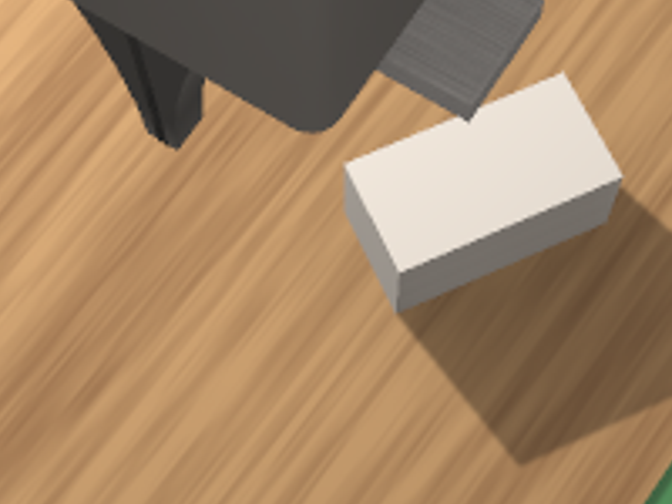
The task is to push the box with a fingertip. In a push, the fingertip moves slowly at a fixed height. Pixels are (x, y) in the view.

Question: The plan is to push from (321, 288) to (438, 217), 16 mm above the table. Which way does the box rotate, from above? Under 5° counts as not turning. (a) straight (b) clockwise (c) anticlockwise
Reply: a
